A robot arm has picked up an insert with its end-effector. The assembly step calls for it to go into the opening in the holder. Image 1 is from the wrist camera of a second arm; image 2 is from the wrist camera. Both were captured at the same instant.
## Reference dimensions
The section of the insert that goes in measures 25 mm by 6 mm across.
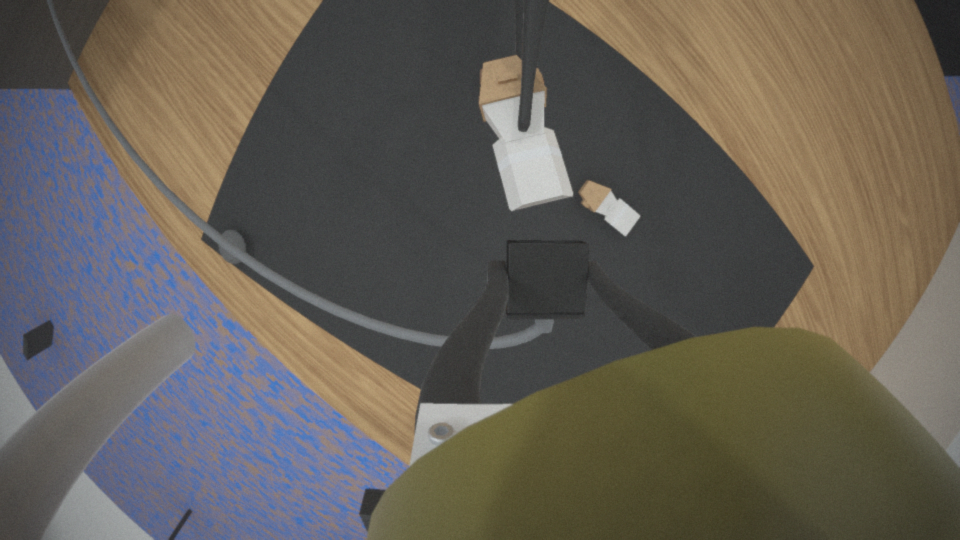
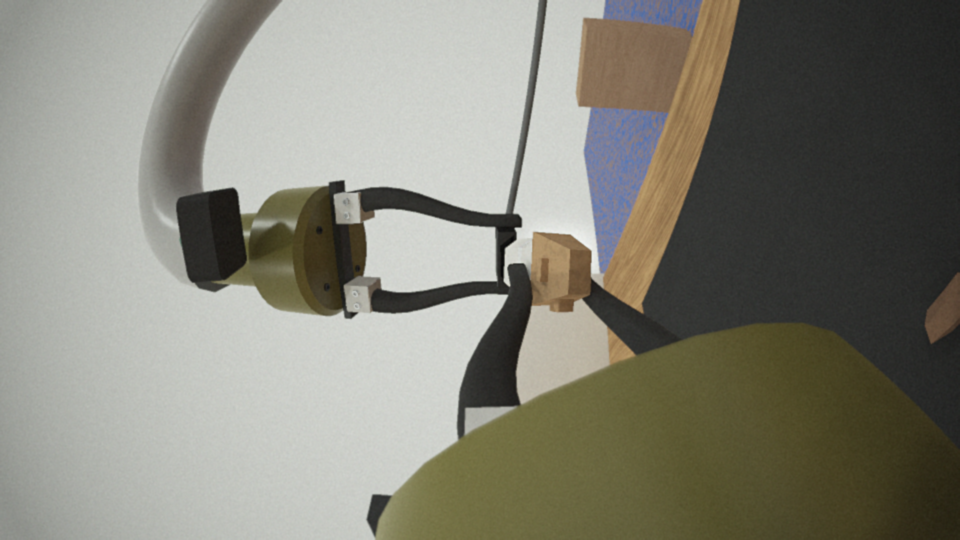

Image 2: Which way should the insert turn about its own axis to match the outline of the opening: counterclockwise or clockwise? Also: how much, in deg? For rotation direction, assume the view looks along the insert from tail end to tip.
5.8° counterclockwise
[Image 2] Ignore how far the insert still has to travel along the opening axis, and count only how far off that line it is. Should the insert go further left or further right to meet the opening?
left
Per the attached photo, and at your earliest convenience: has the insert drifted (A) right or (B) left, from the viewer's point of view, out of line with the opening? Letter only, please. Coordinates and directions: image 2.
A
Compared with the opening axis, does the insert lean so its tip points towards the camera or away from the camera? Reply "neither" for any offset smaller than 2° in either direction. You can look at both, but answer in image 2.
Away
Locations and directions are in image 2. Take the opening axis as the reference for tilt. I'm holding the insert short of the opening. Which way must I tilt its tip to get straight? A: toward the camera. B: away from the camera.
A
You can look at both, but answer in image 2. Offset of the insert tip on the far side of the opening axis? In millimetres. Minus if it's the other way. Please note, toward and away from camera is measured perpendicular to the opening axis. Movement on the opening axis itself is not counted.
-2
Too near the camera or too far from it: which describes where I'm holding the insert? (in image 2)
Too near the camera.
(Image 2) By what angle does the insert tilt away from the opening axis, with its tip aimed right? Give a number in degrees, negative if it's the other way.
-19.2
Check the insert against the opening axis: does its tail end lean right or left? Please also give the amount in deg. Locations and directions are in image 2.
19.2° right
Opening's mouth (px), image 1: [547, 241]
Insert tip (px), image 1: [542, 201]
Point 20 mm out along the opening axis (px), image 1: [548, 188]
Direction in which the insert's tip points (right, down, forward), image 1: [0.23, 0.97, -0.10]
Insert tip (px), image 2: [510, 265]
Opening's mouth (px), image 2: [507, 261]
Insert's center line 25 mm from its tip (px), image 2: [532, 267]
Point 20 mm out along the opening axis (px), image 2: [510, 272]
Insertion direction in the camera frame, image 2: [0.00, -0.29, 0.96]
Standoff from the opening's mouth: 15 mm
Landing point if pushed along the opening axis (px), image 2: [508, 257]
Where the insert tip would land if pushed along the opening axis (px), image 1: [541, 241]
